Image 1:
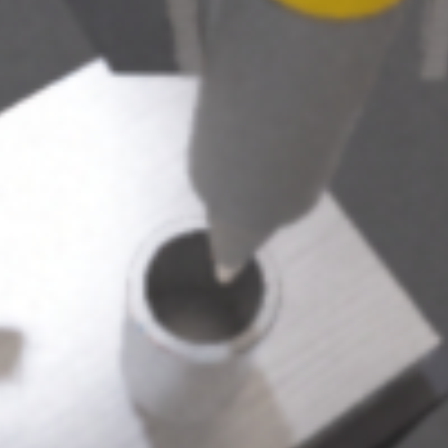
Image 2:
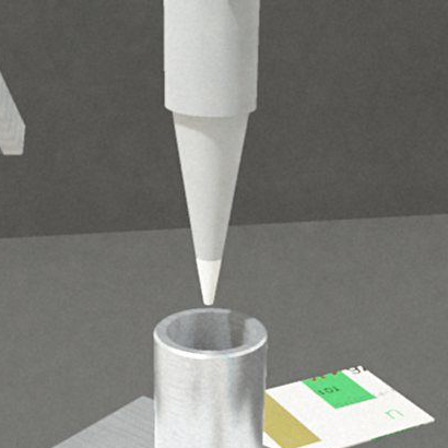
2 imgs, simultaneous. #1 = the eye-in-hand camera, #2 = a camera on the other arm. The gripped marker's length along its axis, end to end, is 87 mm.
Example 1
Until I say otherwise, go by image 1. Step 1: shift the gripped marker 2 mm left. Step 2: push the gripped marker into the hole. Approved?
Yes. It's already straight, so go ahead.
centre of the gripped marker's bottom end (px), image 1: (223, 276)
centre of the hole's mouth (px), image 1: (204, 286)
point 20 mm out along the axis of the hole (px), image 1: (219, 232)
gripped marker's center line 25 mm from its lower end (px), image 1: (245, 203)
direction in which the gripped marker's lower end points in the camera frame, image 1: [-0.16, 0.30, 0.94]
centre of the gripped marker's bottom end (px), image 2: (208, 302)
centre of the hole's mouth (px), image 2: (210, 330)
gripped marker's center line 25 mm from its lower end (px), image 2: (210, 170)
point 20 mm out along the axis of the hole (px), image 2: (212, 227)
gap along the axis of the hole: 5 mm
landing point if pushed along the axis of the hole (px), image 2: (208, 325)
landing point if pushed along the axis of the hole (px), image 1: (220, 287)
